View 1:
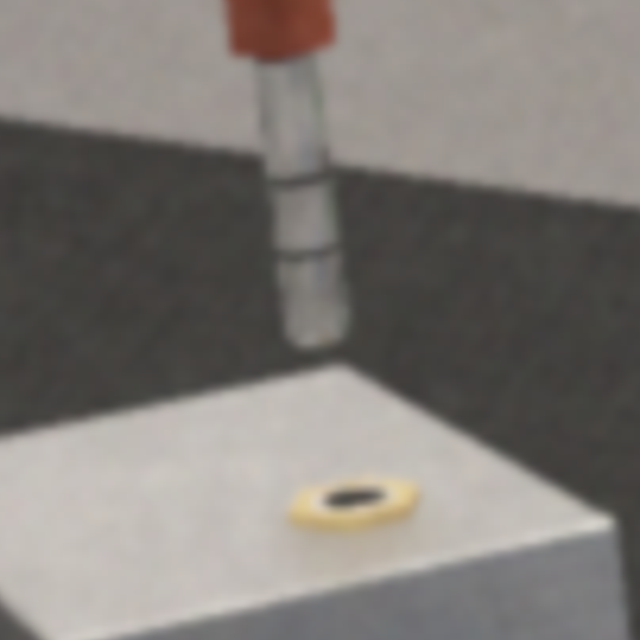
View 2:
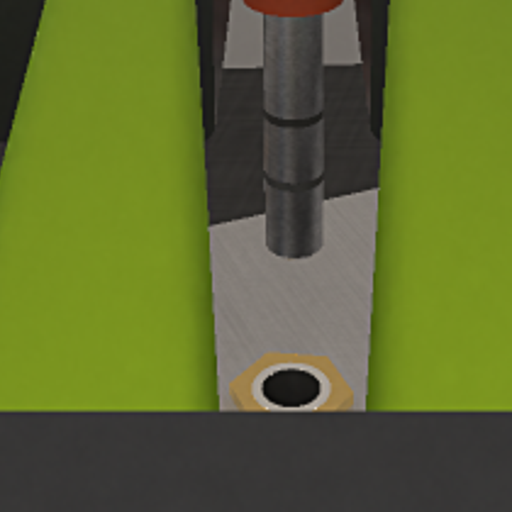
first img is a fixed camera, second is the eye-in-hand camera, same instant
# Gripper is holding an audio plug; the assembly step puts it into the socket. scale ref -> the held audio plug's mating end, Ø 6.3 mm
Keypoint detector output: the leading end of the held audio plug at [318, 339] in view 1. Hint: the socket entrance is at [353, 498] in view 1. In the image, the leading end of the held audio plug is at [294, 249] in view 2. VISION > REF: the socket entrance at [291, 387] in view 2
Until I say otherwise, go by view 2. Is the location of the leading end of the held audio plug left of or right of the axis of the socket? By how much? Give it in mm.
right, 0.4 mm

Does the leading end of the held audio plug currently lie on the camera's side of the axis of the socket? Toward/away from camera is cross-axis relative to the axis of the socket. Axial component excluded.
no

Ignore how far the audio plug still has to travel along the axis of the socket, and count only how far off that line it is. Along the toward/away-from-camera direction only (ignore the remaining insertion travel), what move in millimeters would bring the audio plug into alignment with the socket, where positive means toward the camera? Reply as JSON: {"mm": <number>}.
{"mm": 1.6}
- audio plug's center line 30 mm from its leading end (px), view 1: [283, 46]
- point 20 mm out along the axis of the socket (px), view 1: [330, 307]
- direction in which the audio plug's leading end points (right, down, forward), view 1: [0.15, 0.96, 0.24]
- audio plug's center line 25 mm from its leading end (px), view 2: [293, 41]
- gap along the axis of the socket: 16.7 mm
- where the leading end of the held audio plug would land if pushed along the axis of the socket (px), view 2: [294, 378]
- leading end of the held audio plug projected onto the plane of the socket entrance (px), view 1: [338, 498]
